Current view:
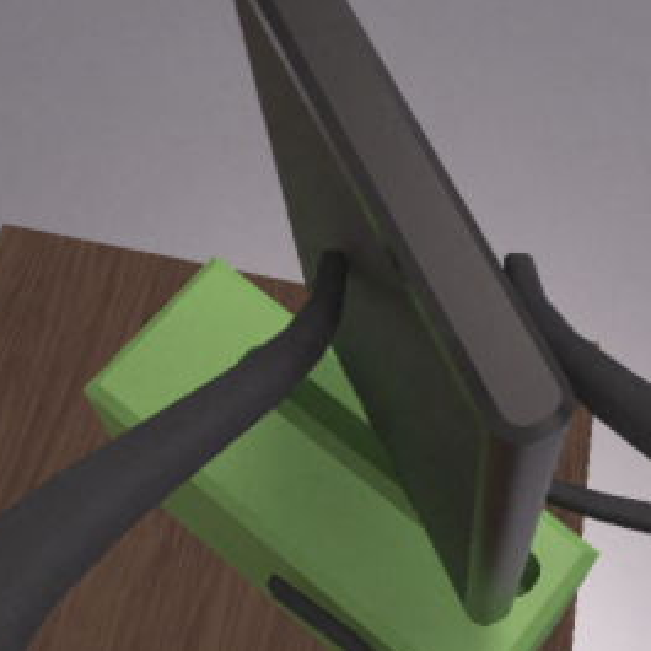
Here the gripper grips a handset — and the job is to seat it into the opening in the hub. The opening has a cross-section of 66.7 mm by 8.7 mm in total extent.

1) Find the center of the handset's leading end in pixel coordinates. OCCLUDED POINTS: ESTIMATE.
[406, 446]
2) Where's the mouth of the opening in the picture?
[383, 465]
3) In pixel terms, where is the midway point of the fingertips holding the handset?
[426, 263]
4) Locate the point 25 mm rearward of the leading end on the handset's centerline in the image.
[402, 403]
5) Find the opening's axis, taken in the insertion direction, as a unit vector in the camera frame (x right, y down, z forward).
[-0.02, 0.45, 0.89]
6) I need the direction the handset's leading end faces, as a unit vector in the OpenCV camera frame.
[0.03, 0.41, 0.91]
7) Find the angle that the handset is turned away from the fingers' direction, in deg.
39
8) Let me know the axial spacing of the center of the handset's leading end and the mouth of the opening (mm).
8.6
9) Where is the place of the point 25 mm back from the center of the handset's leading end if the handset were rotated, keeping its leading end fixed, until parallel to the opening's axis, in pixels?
[409, 395]
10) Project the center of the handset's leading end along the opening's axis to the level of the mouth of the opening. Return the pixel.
[406, 461]
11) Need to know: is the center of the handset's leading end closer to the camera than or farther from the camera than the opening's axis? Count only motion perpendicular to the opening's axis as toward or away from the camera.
Farther
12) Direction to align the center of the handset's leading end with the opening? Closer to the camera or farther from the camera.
Closer
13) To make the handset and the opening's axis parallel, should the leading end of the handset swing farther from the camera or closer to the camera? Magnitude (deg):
3 deg closer
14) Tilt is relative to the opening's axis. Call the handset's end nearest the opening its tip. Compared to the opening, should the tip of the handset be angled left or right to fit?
Left.
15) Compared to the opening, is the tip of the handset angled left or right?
Right.
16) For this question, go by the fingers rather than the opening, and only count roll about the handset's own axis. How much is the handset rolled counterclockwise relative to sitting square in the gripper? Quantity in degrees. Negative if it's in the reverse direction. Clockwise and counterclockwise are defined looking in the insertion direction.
+28
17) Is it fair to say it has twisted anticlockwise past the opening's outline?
No
